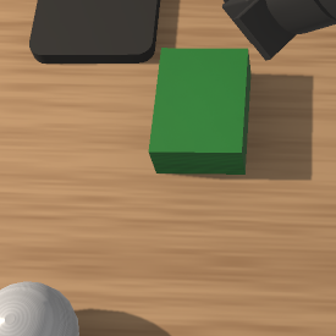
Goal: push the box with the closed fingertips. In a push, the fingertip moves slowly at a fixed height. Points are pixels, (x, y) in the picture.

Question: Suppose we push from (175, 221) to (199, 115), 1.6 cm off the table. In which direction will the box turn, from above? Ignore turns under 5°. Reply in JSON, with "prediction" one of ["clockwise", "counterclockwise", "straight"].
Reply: {"prediction": "straight"}
